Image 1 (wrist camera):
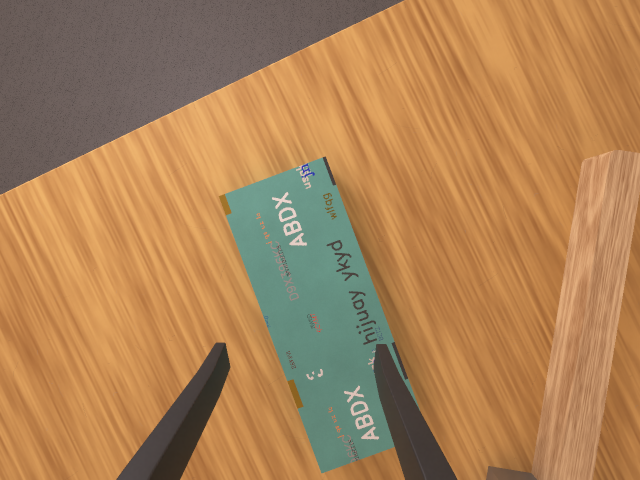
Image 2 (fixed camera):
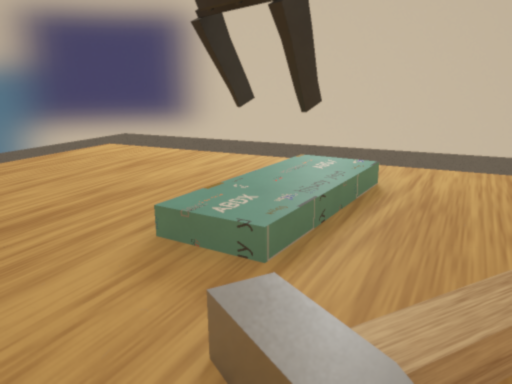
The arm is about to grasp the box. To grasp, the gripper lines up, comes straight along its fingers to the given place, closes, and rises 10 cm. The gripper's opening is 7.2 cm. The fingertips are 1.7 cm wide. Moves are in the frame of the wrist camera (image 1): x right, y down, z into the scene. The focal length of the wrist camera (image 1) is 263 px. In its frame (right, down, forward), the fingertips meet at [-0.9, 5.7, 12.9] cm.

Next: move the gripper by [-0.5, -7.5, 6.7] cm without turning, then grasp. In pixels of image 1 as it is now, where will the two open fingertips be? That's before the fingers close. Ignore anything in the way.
[253, 216] and [349, 216]

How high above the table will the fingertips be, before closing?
1.0 cm

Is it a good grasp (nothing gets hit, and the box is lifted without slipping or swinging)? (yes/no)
no
